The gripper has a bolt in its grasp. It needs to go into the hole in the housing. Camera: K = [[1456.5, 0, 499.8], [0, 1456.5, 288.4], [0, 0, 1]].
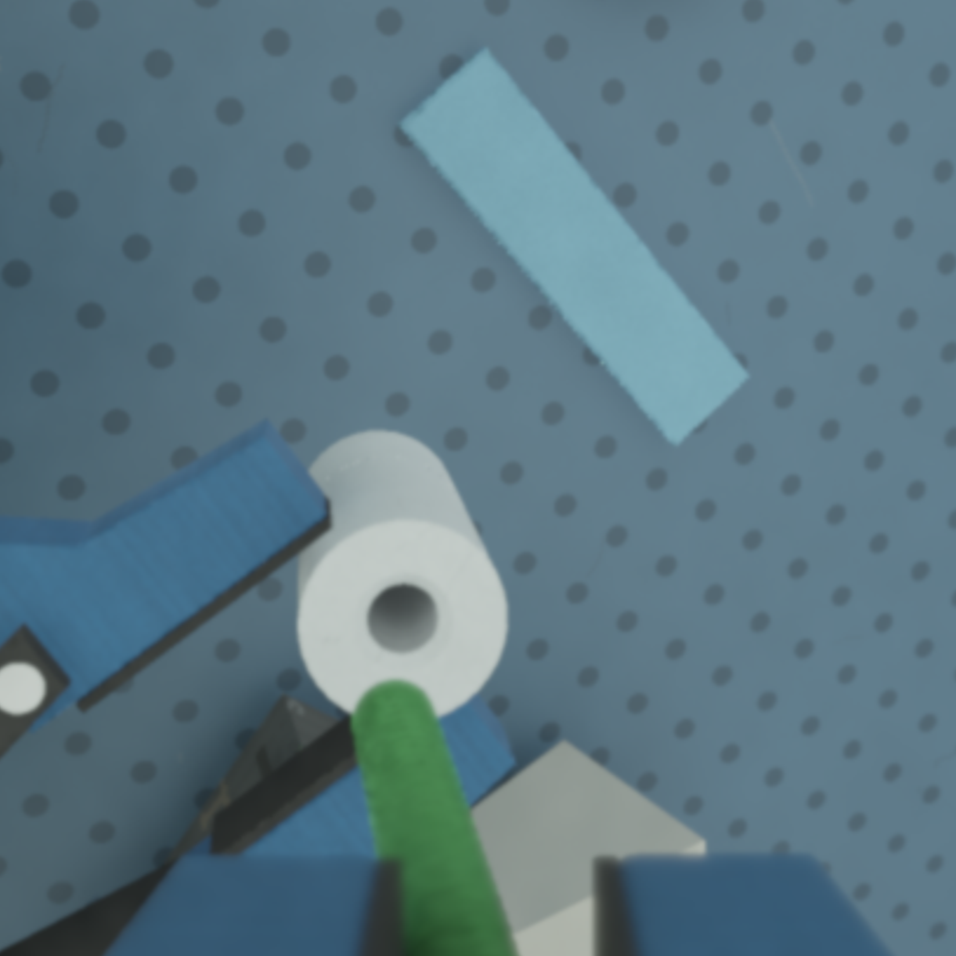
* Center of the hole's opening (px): (403, 622)
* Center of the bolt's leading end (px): (393, 717)
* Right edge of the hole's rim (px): (439, 614)
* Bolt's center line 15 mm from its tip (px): (419, 816)
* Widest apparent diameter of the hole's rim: 74 px
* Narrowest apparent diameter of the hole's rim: 70 px
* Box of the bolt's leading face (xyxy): [352, 677, 433, 756]
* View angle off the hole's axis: 18 degrees
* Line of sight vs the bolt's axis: 23 degrees
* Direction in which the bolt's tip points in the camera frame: [-0.18, -0.11, 0.98]
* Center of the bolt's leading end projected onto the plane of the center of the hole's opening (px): (371, 592)
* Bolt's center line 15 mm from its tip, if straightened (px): (409, 811)
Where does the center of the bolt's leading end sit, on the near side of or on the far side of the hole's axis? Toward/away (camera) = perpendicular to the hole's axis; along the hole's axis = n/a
Near side
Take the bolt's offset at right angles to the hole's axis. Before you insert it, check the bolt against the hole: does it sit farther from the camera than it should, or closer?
Closer
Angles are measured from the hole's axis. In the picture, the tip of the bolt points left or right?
left
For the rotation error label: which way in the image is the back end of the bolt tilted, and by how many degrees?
Right, 2°
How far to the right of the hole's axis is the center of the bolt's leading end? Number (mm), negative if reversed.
-2.3
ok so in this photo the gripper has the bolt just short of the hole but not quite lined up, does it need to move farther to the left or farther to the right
farther to the right
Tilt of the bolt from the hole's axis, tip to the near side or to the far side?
Near side
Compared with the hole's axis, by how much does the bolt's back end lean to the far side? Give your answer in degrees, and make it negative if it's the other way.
2
